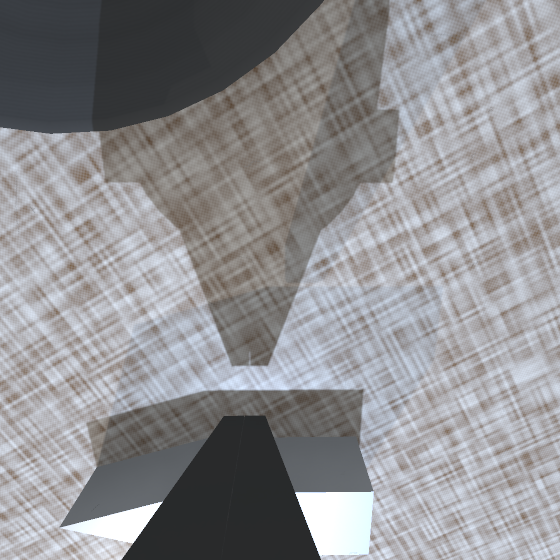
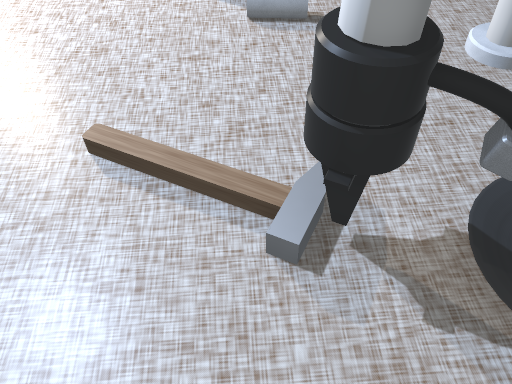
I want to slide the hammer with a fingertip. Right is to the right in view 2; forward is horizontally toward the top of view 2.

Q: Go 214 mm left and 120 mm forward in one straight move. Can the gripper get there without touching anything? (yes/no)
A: no
